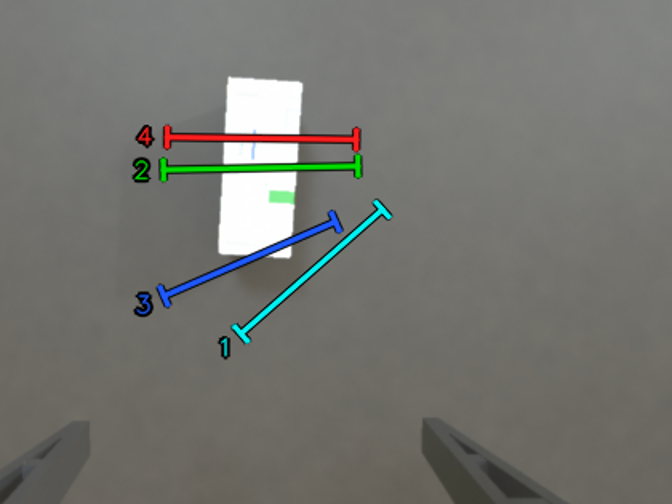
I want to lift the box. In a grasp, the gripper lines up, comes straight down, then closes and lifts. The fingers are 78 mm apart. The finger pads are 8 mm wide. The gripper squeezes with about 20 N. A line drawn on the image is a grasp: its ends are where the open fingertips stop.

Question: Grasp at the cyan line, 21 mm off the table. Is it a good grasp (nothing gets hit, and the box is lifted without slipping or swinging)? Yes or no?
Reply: No
